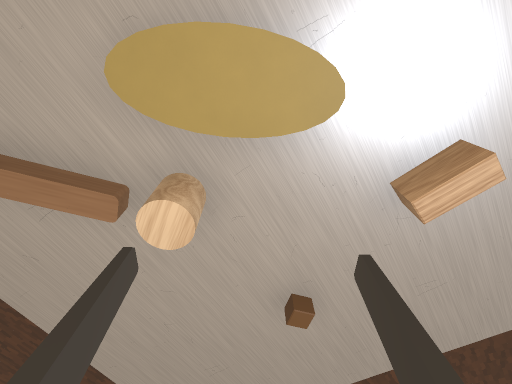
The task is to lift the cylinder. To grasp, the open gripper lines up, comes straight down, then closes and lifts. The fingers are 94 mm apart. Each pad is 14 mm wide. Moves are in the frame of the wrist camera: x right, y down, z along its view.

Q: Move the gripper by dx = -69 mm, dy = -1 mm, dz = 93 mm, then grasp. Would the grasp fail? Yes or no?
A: Yes

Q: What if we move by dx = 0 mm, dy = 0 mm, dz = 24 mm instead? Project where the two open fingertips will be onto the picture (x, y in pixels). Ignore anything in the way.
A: (157, 245) and (339, 251)

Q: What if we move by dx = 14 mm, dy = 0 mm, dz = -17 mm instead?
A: (154, 269) and (411, 276)

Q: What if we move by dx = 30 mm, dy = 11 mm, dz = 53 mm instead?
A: (222, 254) and (373, 259)
